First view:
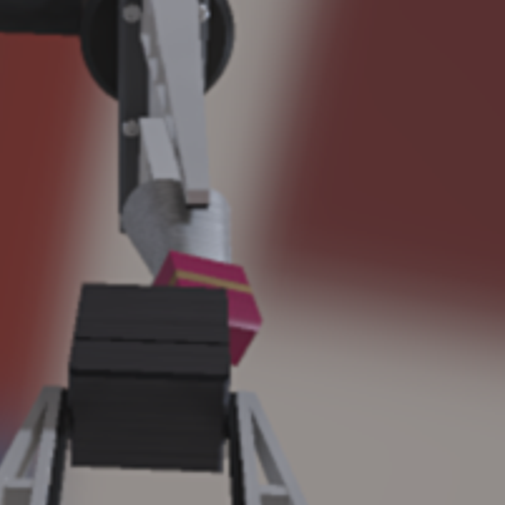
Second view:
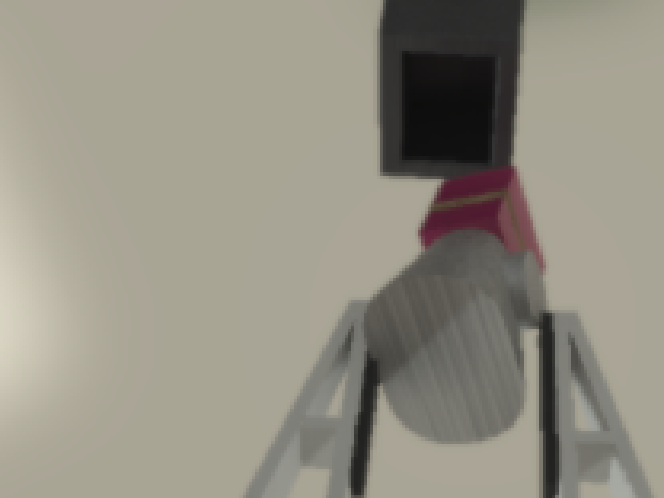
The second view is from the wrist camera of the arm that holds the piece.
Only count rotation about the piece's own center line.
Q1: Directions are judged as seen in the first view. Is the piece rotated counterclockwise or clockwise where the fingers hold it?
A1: Clockwise
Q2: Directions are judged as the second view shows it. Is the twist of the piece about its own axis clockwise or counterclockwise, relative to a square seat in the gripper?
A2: Counterclockwise
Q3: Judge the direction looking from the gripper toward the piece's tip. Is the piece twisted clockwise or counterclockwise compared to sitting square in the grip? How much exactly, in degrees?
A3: Counterclockwise, 19°
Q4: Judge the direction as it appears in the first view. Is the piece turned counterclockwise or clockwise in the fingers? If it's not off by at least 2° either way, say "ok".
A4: Clockwise
